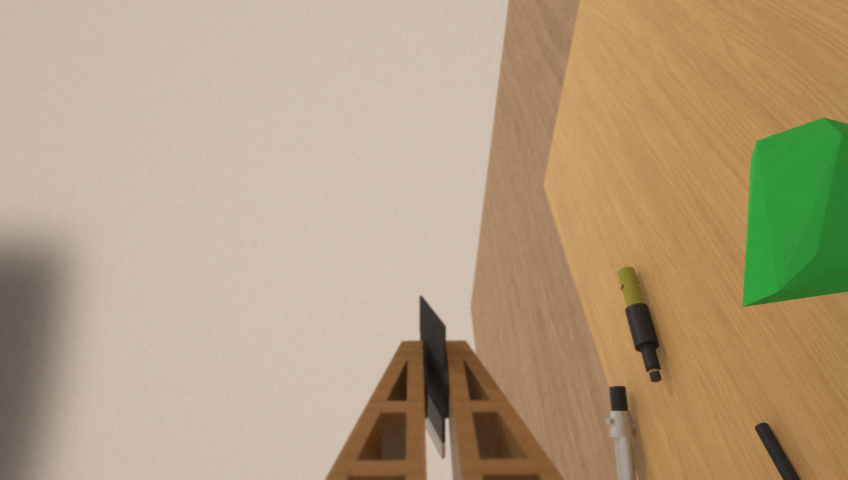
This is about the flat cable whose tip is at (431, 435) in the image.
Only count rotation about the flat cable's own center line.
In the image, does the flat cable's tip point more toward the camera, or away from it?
away

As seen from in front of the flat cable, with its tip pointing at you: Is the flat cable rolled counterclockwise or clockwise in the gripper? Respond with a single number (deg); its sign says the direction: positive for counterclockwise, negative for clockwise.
-16

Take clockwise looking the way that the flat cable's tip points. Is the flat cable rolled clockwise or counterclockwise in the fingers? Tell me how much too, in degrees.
counterclockwise, 16 degrees
